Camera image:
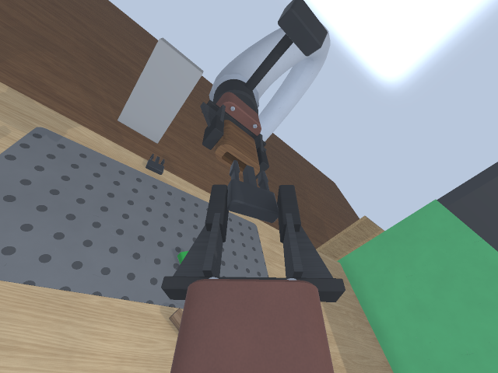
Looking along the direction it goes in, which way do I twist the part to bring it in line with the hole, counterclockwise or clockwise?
Twist it 13° clockwise.
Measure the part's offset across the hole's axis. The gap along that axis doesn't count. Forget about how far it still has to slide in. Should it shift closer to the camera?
No
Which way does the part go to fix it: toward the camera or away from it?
Away from the camera, 10 mm.
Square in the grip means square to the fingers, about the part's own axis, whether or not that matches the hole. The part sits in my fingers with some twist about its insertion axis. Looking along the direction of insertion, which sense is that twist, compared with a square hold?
Clockwise
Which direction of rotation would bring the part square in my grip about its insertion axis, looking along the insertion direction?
Counterclockwise
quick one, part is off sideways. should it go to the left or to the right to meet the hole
to the left
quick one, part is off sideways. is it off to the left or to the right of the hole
to the right
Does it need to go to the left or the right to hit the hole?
left
